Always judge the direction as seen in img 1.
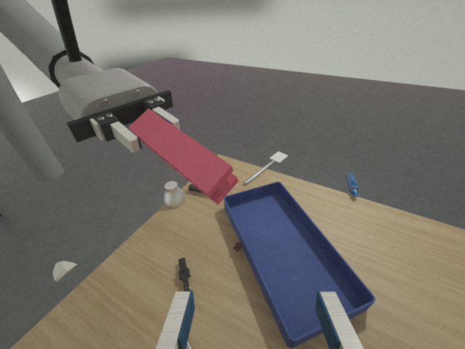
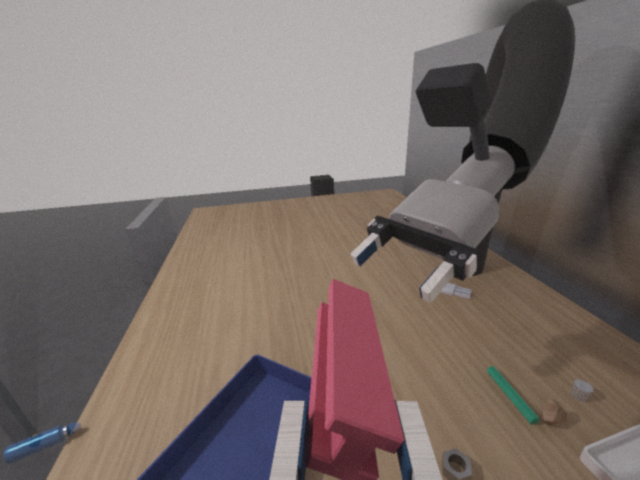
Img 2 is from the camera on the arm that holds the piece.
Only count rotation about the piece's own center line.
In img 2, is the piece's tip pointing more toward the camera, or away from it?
Away

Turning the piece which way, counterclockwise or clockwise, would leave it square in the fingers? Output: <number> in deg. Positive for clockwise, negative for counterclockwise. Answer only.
25
